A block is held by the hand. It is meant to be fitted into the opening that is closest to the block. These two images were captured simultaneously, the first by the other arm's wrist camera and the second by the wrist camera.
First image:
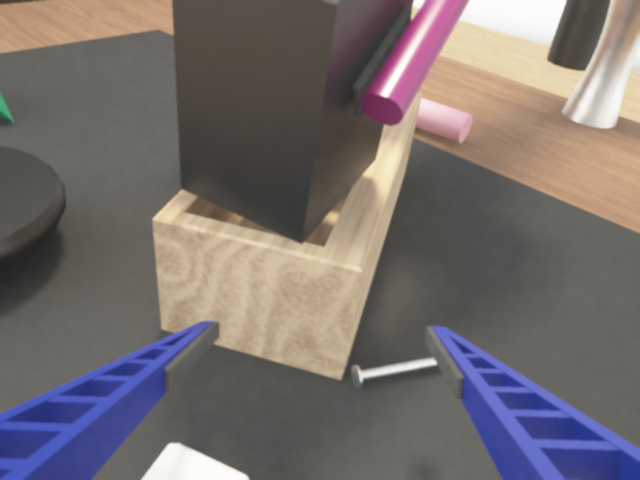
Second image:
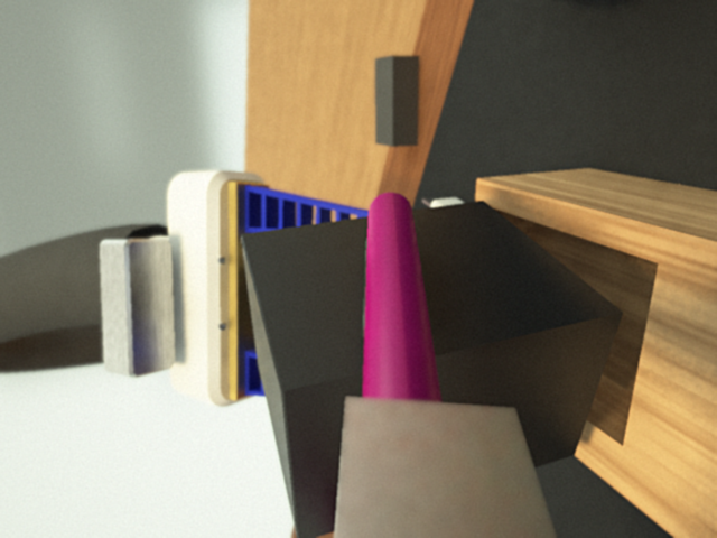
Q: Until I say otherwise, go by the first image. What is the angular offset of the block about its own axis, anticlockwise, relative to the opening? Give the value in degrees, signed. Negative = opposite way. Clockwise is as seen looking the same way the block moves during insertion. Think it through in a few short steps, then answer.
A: Across its leading end, its midline runs from x=233, y=151 to x=341, y=198
Matched to the opening, that would run from x=226, y=157 to x=345, y=191
So it's rolled about 12° clockwise
=> -12
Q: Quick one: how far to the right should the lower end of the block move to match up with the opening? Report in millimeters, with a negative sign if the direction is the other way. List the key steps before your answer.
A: Leading end at x=285, y=174, opening at x=282, y=185
Gap along the axis ≈ 5.5 mm
Pushed straight in, it lands at x=284, y=188
Its miss has a component of 2.3 px to the right
Scale that way ≈ 2.84 px/mm
Offset = 2.3 / 2.84 = 0.8 mm
=> -0.8
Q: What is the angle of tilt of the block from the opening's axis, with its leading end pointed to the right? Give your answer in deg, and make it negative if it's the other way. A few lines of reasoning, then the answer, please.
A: Leading end at x=285, y=174
50 mm back along its center line: x=301, y=30
If it were straight, that would be at x=297, y=23
The difference has a component of 4.1 px to the right
At about 3.48 px/mm, that's 4.1 / 3.48 = 1.2 mm
Its tail end leans asin(1.2 / 50) = 1° that way, so its leading end points to the left
=> -1
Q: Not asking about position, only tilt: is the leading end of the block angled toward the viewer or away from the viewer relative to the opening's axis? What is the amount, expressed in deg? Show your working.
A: Leading end at x=285, y=174
50 mm back along its center line: x=301, y=30
If it were straight, that would be at x=297, y=23
The difference has a component of 5.3 px toward the viewer
At about 0.91 px/mm, that's 5.3 / 0.91 = 5.8 mm
Its tail end leans asin(5.8 / 50) = 7° that way, so its leading end points away from the viewer
=> 7° away
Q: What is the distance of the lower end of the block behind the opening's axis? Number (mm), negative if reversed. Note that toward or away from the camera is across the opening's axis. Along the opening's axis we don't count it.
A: -1.4
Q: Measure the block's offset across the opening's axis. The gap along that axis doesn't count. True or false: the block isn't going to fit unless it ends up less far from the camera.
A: False
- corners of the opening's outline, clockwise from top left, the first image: x=250, y=139, x=362, y=164, x=324, y=247, x=183, y=212
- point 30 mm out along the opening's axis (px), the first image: x=288, y=105
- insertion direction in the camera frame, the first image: [-0.11, 0.81, 0.58]
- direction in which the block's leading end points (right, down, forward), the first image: [-0.13, 0.74, 0.66]
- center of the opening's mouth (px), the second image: x=545, y=310
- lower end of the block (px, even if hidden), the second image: x=526, y=316
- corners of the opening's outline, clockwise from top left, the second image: x=486, y=205, x=658, y=263, x=622, y=446, x=476, y=340
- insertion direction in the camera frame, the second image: [0.91, -0.14, 0.39]
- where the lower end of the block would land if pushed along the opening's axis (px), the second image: x=542, y=313
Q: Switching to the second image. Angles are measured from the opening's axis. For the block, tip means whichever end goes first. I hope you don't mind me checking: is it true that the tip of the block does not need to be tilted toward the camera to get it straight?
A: Yes
